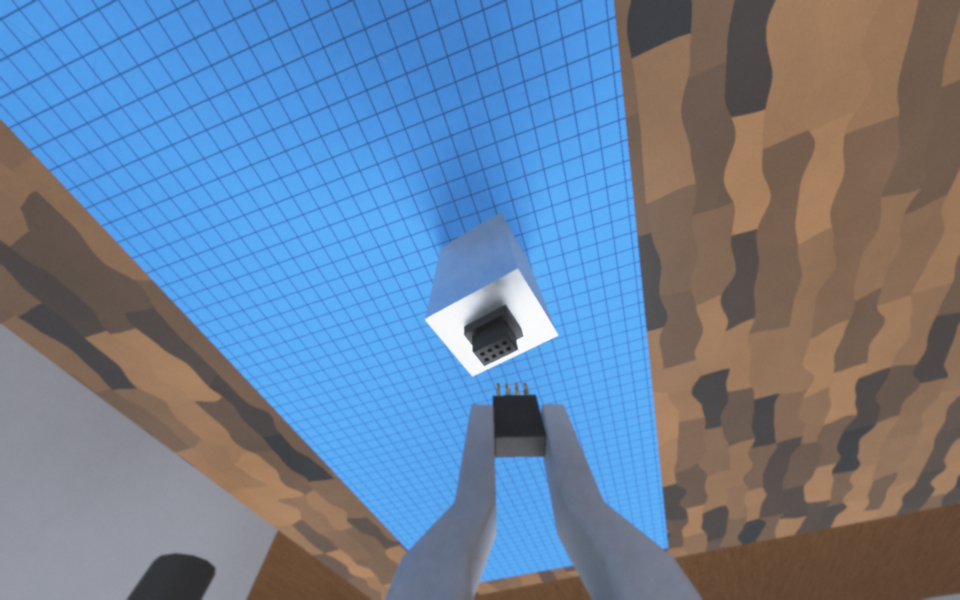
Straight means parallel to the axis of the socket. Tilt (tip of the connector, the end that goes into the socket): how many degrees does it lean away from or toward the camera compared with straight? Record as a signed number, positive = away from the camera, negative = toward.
10°
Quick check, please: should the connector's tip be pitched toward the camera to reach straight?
Yes
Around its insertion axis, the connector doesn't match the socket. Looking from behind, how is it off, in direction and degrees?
Clockwise by 30°
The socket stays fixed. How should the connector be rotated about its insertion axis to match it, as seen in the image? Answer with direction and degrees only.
counterclockwise 30 degrees
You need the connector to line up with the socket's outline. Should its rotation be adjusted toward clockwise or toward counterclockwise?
It should be adjusted toward counterclockwise.
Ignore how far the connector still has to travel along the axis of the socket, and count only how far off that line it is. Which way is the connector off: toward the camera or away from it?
Away from the camera, 4.6 mm.
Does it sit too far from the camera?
Yes.
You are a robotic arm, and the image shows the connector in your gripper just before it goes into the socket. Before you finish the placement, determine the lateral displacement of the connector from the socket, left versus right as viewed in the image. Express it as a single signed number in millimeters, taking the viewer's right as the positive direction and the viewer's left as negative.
+3.2 mm
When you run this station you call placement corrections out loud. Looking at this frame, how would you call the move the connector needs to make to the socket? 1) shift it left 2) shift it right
1
